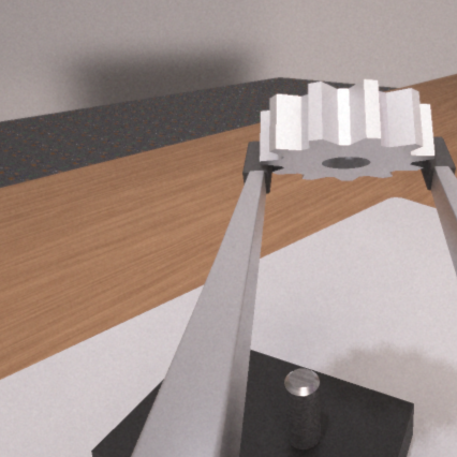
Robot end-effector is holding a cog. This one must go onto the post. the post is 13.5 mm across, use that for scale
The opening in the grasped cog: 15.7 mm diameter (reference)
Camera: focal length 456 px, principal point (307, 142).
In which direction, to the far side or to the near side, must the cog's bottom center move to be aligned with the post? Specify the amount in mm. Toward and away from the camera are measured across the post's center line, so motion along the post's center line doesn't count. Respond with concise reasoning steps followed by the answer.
Bottom at (346, 163), post at (301, 377)
Gap along the axis ≈ 87.3 mm
Pushed straight on, it lands at (346, 386)
Its miss has a component of 8.9 px to the near side
Scale that way ≈ 2.04 px/mm
Offset = 8.9 / 2.04 = 4.4 mm
Answer: Far side, 4.4 mm

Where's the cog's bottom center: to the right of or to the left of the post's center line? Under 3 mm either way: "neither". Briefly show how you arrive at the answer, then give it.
Bottom at (346, 163), post at (301, 377)
Gap along the axis ≈ 87.3 mm
Pushed straight on, it lands at (346, 386)
Its miss has a component of 44.8 px right
Scale that way ≈ 2.65 px/mm
Offset = 44.8 / 2.65 = 16.9 mm
Answer: Right

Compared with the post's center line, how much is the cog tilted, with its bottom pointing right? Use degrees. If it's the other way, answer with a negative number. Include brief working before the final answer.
Bottom at (346, 163)
10 mm back along its center line: (345, 133)
If it were straight, that would be at (345, 132)
The difference has a component of 0.1 px right
At about 3.11 px/mm, that's 0.1 / 3.11 = 0.0 mm
Its rear end leans asin(0.0 / 10) = 0° that way
Answer: 0

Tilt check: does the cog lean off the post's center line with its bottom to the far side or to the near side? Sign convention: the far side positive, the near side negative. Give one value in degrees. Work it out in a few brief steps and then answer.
If it were straight, the cog would be seen about 72° from end-on
It's seen about 104° from end-on
Its rear end leans 104 - 72 = 32° to the far side, so its bottom points to the near side
Answer: -32
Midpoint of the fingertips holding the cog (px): (345, 150)
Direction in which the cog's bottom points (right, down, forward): [0.01, 0.96, -0.29]
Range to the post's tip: 19.6 cm
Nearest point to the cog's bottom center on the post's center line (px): (294, 160)
